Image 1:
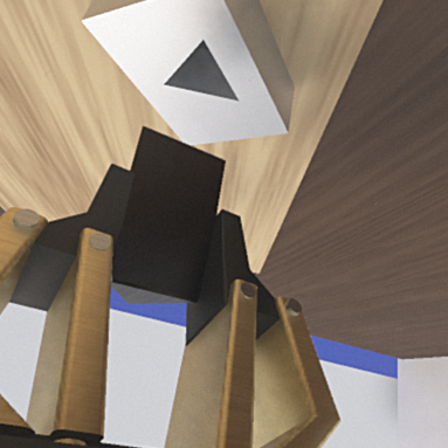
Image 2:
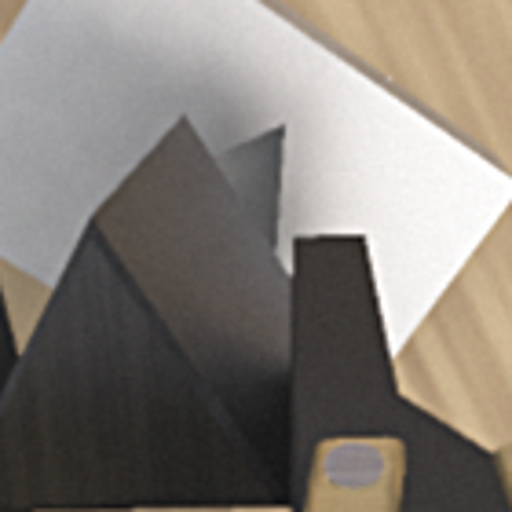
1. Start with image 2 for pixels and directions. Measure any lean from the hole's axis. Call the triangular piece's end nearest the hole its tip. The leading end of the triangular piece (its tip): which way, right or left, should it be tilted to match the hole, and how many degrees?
Left, 2.7°
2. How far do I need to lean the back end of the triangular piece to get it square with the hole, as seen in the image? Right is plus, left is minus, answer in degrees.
2.7°
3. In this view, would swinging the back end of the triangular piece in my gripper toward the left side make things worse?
Yes
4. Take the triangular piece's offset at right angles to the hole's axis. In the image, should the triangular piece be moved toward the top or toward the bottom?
Bottom
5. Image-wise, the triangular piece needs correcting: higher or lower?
Lower
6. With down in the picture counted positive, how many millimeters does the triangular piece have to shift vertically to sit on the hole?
4 mm
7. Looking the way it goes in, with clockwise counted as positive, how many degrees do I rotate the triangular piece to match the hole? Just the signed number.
+36.1
